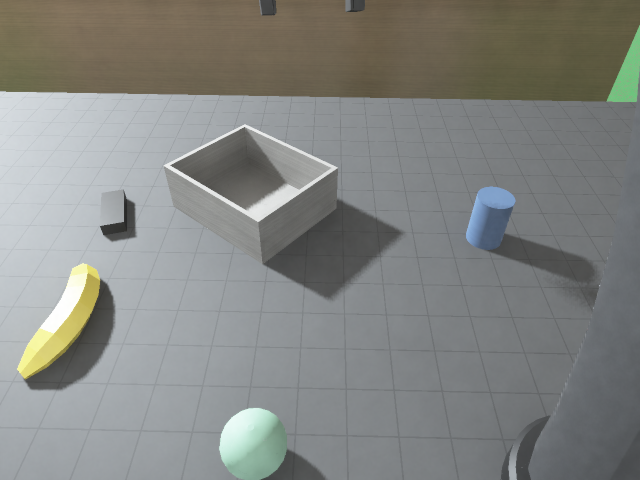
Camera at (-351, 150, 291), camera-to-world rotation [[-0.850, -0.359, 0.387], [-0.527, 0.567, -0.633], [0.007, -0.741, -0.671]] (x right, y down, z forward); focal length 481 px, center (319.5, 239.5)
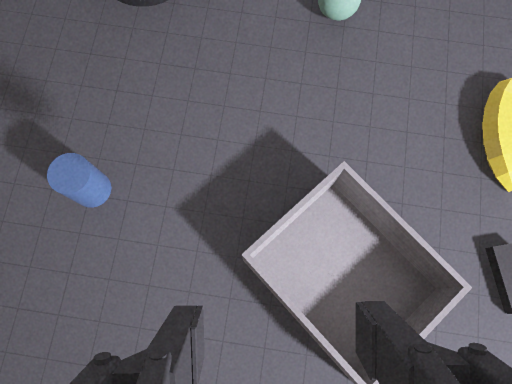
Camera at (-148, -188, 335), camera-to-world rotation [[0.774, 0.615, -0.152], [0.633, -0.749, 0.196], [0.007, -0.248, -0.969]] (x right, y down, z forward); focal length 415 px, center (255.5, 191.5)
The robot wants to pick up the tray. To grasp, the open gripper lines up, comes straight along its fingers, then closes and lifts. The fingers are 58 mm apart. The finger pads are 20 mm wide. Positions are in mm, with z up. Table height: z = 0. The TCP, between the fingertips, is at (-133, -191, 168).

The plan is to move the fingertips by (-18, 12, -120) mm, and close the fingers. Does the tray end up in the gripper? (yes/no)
no

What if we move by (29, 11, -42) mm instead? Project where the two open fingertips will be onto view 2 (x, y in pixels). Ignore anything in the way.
(275, 345) and (396, 342)

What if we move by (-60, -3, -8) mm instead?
(94, 240) and (231, 237)

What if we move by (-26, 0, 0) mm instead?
(154, 287) and (302, 283)
